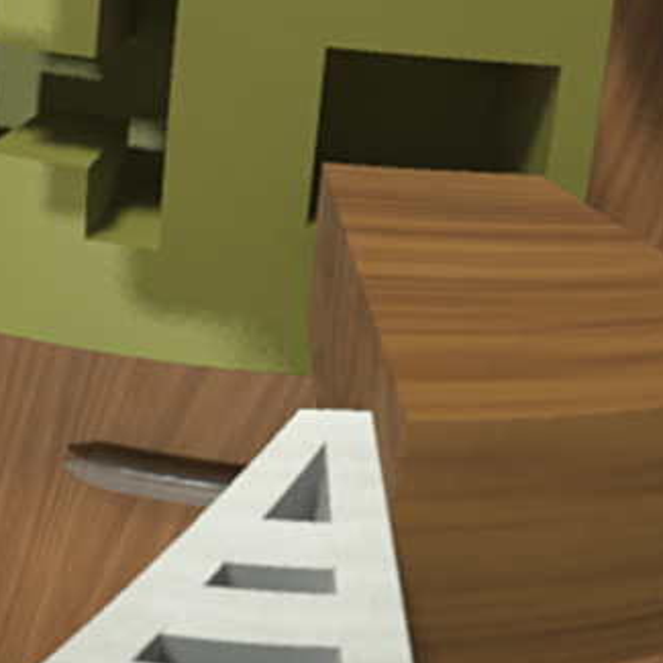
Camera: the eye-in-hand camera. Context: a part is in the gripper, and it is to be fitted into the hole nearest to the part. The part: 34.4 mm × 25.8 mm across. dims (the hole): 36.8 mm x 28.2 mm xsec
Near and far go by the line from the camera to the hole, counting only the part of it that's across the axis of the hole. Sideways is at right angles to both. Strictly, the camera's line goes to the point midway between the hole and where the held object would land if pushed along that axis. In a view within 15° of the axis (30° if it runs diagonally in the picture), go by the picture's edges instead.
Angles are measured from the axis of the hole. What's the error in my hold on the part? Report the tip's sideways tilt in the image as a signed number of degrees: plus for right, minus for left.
-2°
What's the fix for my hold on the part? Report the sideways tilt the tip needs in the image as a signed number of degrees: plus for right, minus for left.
2°
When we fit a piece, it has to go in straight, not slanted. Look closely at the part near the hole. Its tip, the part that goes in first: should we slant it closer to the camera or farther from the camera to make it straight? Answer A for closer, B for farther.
A
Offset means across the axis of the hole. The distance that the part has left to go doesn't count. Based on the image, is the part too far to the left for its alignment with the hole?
Yes
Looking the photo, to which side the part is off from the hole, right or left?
Left
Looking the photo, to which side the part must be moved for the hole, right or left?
Right
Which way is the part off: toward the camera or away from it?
Away from the camera, 13.4 mm.
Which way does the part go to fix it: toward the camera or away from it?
Toward the camera, 13.4 mm.
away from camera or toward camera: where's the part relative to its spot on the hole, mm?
away from camera, 13.4 mm
